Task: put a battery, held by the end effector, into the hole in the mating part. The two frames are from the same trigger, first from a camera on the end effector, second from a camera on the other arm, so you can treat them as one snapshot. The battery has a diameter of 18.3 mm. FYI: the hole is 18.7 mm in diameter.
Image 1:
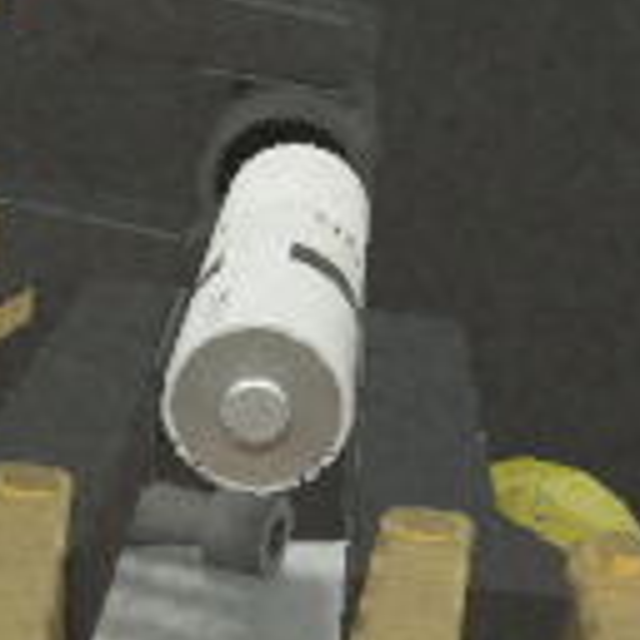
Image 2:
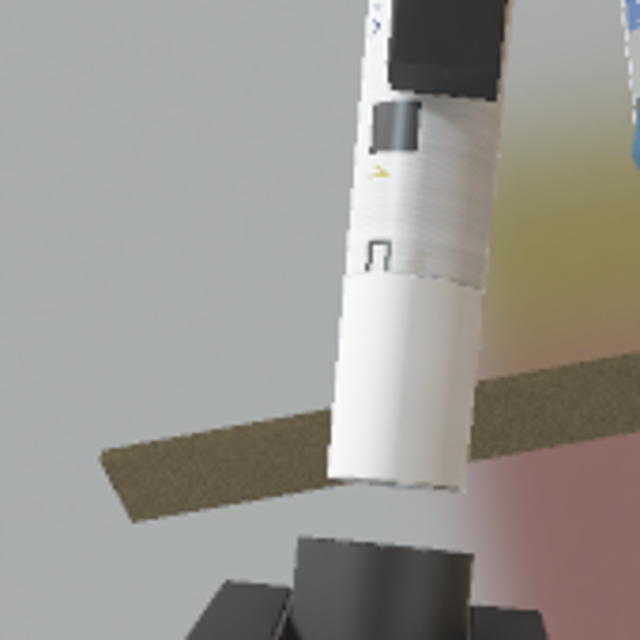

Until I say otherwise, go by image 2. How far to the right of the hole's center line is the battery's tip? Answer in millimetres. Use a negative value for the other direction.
0.6
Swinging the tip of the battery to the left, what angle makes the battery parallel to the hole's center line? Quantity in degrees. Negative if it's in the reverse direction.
0
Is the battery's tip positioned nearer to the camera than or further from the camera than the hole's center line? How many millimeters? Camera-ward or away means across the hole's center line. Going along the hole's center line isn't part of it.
Further, 2.0 mm
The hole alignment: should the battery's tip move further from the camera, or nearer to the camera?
Nearer
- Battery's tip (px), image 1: [297, 213]
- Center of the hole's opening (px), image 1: [285, 190]
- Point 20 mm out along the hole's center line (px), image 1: [274, 235]
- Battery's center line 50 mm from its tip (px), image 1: [268, 352]
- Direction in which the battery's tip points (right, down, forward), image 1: [0.02, -0.40, 0.92]
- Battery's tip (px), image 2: [396, 485]
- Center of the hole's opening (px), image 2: [386, 545]
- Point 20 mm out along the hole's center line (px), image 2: [400, 391]
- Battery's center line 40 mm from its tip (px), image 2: [425, 175]
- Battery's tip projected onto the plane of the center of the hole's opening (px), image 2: [390, 545]
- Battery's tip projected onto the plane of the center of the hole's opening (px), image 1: [300, 196]
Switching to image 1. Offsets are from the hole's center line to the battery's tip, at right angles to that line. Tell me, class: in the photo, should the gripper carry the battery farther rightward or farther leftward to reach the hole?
It should carry it farther leftward.
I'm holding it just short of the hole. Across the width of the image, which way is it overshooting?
To the right.
